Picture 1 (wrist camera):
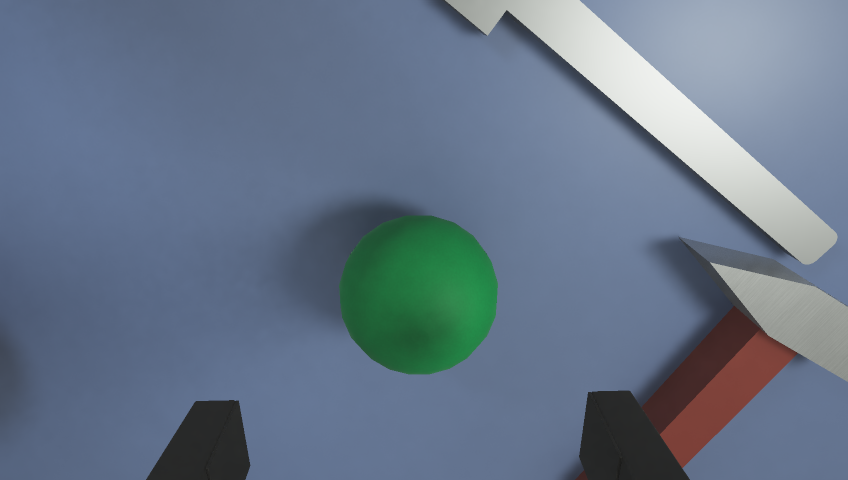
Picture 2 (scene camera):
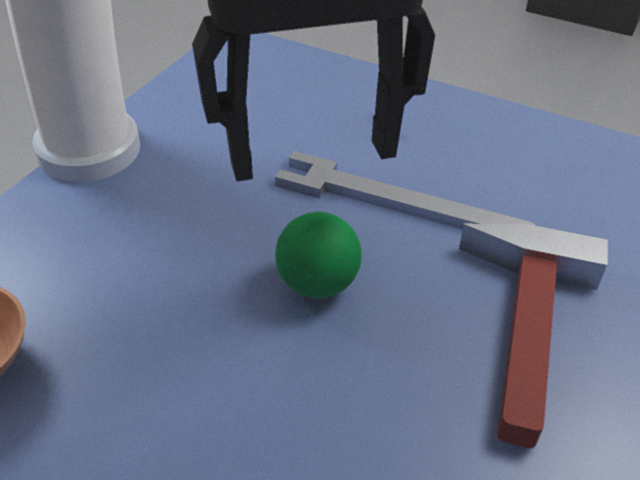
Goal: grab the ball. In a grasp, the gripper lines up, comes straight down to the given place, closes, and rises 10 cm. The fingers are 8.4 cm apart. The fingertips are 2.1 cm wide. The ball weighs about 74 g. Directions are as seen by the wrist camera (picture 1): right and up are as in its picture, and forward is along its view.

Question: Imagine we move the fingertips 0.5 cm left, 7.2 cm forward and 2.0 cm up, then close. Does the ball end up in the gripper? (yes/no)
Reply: yes

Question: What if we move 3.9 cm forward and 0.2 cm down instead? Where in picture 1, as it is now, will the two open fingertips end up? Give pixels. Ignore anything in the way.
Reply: (286, 396) and (546, 390)

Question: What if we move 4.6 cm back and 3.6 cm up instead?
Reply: (147, 311) and (668, 300)

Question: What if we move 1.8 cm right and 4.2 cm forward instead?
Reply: (342, 386) and (598, 380)

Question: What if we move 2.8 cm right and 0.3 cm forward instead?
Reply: (359, 429) and (689, 421)

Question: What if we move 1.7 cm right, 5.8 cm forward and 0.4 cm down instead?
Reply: (348, 386) and (582, 380)

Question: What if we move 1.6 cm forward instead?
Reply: (264, 412) and (565, 404)

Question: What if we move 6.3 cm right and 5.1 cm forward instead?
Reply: (478, 378) and (719, 373)
